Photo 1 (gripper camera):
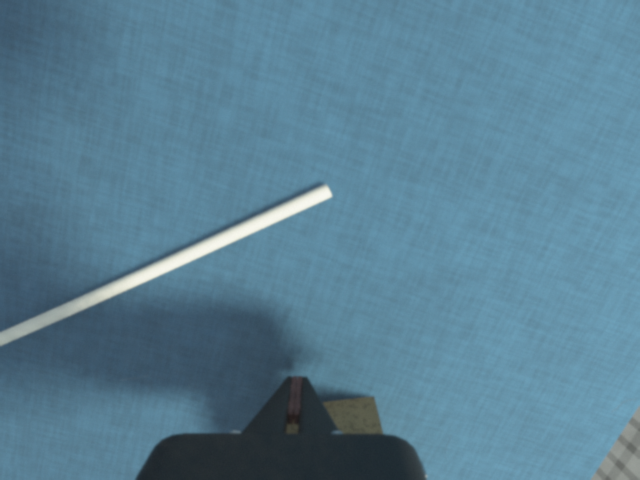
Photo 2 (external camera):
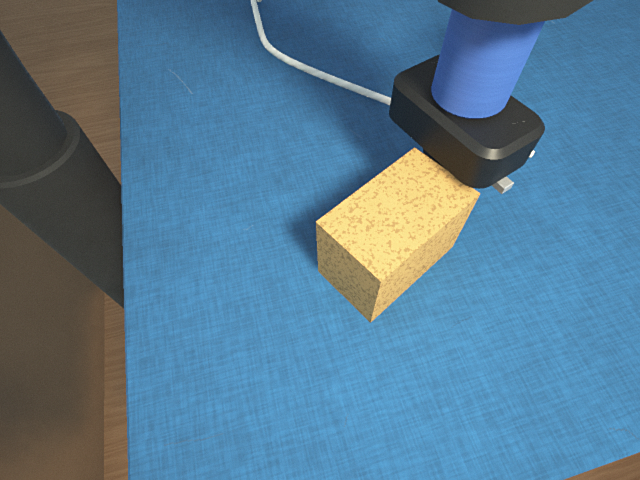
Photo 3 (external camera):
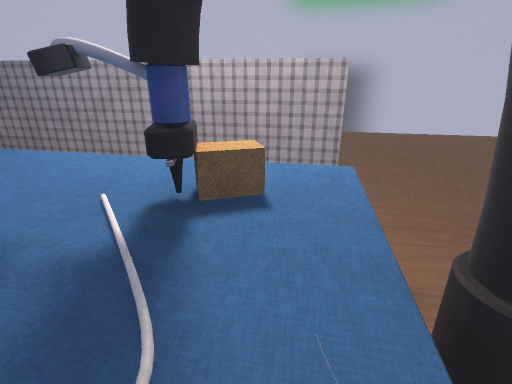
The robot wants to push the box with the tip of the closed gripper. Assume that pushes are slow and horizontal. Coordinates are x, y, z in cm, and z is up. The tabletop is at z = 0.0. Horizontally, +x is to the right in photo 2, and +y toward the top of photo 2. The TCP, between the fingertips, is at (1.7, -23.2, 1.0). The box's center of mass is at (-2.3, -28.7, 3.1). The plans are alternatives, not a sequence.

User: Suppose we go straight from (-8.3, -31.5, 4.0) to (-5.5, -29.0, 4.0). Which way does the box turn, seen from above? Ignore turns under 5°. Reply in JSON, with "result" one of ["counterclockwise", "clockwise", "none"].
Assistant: {"result": "clockwise"}

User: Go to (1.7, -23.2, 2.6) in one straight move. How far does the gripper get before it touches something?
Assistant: All the way

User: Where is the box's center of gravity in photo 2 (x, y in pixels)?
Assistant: (392, 235)

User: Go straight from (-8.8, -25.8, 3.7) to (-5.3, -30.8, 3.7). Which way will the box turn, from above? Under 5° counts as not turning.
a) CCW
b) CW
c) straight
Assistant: a

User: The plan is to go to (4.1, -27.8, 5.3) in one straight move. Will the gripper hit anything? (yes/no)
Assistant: no

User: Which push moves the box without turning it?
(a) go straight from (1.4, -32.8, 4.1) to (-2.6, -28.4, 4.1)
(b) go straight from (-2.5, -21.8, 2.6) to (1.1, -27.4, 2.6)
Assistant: (a)
